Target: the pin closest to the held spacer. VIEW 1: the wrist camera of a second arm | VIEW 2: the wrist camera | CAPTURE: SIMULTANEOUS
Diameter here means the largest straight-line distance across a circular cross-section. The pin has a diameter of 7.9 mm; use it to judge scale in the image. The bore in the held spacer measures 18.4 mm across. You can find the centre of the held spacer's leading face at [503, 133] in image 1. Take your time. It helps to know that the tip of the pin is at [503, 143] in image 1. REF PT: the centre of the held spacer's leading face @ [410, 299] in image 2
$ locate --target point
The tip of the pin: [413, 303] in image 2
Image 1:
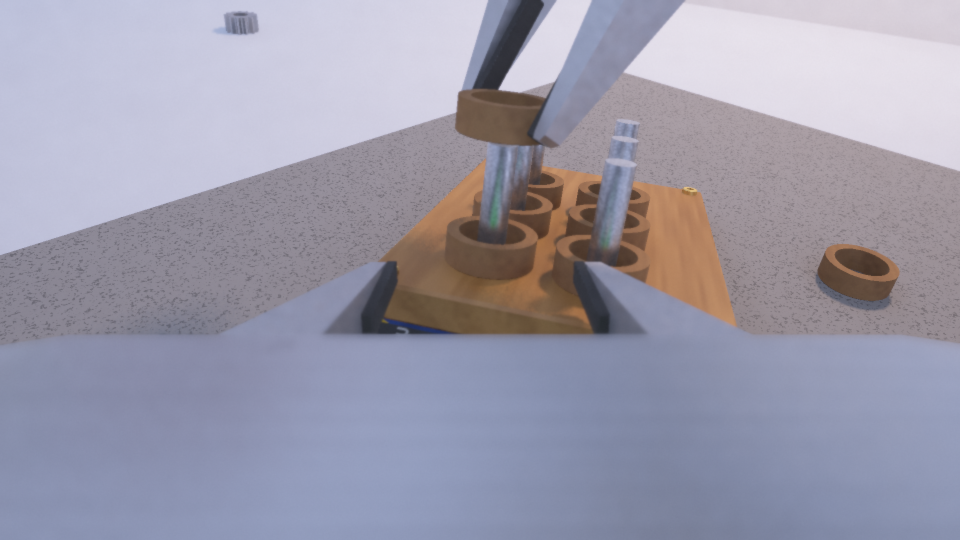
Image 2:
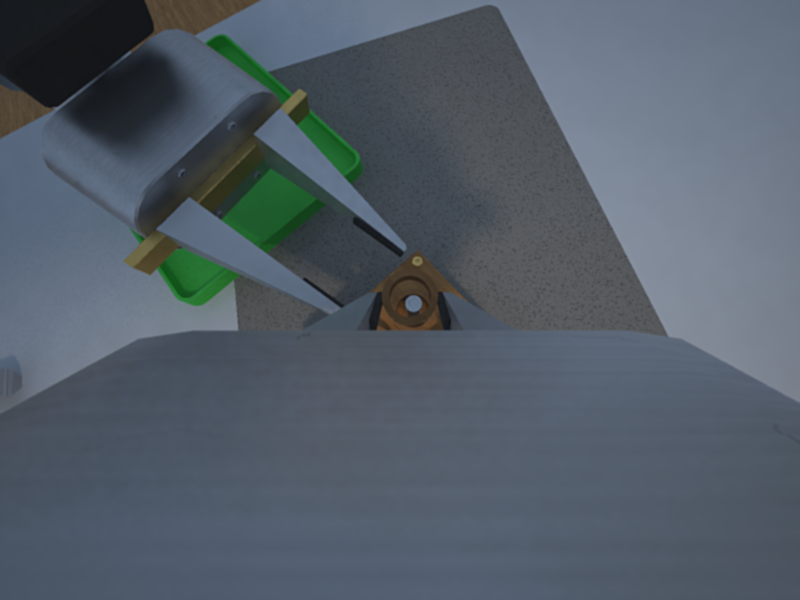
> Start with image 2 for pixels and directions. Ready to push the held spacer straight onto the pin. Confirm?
Yes. It's lined up and straight, so push it straight on.
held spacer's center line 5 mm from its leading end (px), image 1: [506, 113]
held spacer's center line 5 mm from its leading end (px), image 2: [410, 297]
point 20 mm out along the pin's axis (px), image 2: [414, 295]
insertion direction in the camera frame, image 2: [0.00, 0.18, 0.98]
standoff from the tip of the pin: 3.0 mm
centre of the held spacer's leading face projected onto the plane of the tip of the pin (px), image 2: [410, 300]
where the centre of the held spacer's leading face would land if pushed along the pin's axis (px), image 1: [502, 145]
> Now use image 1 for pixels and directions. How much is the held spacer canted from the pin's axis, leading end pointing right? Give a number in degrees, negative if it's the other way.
0.1
